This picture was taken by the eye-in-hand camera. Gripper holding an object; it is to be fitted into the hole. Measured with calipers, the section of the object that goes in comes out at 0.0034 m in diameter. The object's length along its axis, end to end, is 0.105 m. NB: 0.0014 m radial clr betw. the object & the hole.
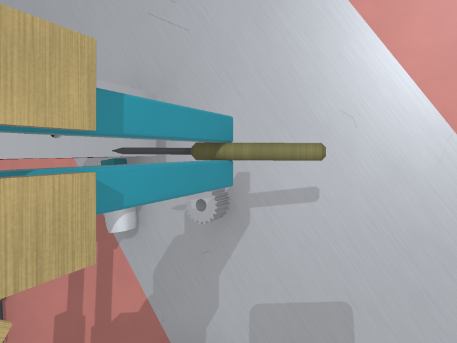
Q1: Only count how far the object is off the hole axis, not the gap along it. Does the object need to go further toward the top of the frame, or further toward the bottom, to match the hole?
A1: Further toward the top
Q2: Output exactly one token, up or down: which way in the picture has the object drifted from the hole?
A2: down
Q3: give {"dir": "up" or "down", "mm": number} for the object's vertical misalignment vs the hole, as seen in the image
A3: {"dir": "down", "mm": 9.7}
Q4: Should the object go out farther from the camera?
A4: No
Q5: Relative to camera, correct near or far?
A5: Near
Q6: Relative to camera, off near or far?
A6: Far
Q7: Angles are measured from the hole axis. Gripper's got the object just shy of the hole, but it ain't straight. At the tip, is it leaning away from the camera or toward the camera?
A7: Toward
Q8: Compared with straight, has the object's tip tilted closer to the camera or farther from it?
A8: Closer to the camera.
